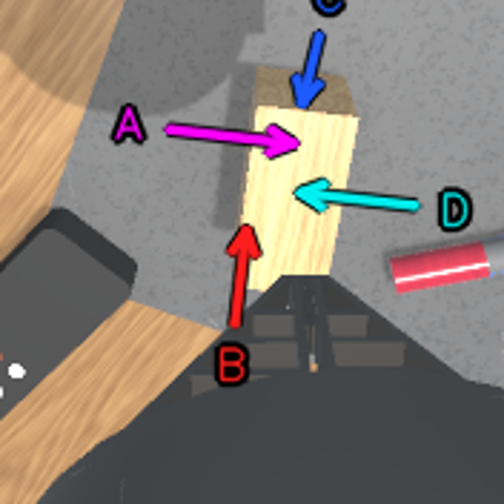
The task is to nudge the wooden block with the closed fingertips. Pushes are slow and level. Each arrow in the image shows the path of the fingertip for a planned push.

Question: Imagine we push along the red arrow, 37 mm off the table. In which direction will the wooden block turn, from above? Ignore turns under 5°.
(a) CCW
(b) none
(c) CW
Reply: c
